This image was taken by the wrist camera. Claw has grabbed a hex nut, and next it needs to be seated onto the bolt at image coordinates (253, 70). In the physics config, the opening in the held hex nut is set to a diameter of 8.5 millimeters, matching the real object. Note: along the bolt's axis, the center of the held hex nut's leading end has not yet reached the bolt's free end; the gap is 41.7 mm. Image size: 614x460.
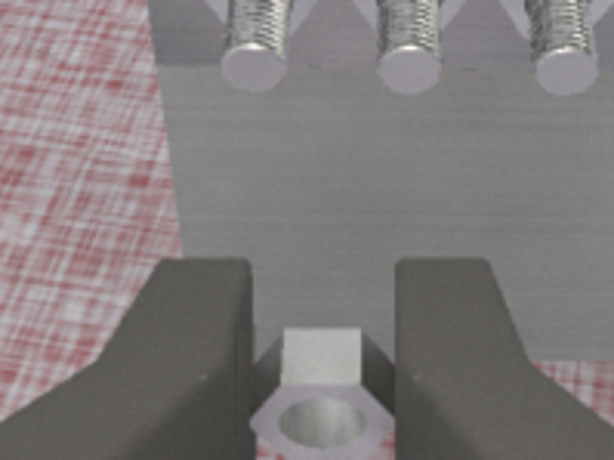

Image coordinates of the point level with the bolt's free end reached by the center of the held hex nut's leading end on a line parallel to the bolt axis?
(335, 83)

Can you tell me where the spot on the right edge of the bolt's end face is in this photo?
(285, 72)

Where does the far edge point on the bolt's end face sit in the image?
(252, 93)

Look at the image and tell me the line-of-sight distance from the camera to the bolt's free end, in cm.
17.0 cm

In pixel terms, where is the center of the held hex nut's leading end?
(324, 366)

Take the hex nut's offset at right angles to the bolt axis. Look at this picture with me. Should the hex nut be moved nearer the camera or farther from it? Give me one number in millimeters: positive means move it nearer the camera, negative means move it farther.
+1.2 mm

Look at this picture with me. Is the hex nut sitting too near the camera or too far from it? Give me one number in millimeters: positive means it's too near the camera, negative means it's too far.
-1.2 mm
